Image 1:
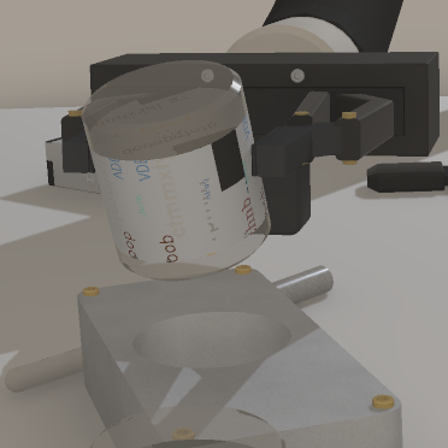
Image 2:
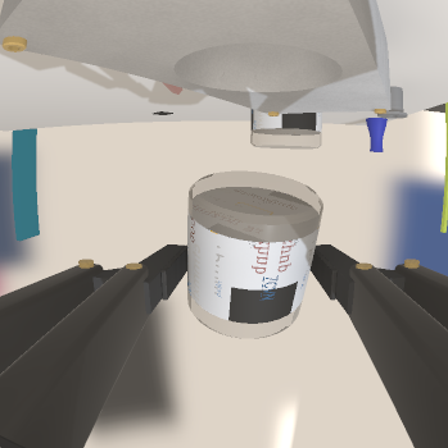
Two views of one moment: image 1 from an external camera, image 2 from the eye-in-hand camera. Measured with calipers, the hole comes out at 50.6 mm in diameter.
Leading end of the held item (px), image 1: (194, 242)
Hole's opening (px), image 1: (211, 338)
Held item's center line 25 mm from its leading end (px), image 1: (178, 169)
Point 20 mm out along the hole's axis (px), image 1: (207, 278)
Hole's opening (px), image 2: (258, 73)
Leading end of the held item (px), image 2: (257, 189)
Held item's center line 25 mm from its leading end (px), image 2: (250, 250)
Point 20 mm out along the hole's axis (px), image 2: (256, 138)
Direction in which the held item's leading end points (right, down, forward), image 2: [0.10, -0.94, -0.31]
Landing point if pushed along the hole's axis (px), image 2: (259, 85)
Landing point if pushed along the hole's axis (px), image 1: (202, 356)
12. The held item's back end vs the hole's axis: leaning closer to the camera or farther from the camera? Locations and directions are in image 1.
Closer
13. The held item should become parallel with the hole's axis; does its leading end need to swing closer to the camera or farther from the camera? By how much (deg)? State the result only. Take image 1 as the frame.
13° closer
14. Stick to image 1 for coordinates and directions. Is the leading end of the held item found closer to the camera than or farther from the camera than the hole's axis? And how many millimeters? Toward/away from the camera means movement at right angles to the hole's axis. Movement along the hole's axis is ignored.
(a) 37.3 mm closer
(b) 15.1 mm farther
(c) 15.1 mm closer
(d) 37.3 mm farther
c
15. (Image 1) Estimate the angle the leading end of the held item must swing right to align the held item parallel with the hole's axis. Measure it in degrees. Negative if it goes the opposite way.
-8
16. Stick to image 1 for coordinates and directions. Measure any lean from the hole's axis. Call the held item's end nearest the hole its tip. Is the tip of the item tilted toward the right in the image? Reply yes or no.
yes
